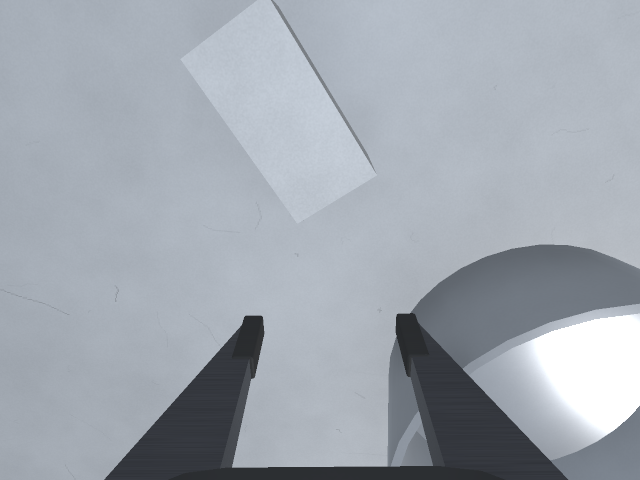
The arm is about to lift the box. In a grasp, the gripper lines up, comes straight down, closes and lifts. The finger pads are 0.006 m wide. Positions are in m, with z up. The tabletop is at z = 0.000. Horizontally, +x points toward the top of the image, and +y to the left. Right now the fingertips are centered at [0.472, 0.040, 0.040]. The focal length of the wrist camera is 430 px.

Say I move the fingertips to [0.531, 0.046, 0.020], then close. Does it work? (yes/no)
yes

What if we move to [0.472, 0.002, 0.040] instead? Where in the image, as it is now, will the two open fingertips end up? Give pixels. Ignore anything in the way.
[366, 325] and [499, 323]

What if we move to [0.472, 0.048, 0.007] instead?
[255, 282] and [366, 280]

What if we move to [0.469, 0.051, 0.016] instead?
[246, 299] and [360, 298]

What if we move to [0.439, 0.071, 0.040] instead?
[190, 394] and [312, 392]

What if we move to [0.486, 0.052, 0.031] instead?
[234, 280] and [363, 278]
